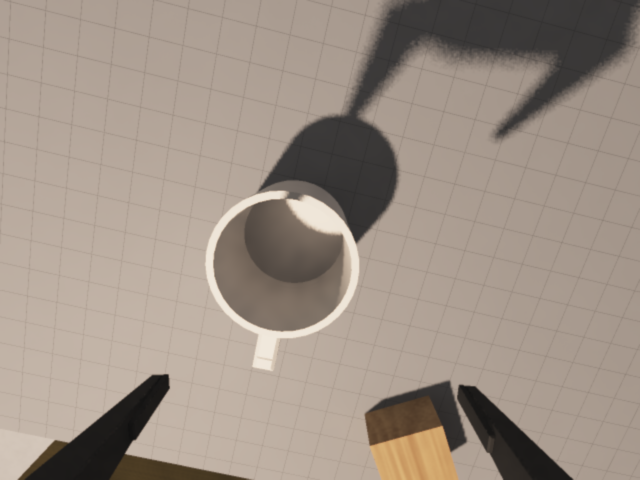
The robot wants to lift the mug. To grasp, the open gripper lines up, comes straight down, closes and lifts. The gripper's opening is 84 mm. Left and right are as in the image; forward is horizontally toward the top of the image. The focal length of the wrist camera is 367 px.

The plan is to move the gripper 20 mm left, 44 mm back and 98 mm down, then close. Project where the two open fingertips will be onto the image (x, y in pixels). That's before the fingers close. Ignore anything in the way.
(211, 347) and (356, 352)

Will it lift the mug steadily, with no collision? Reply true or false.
true
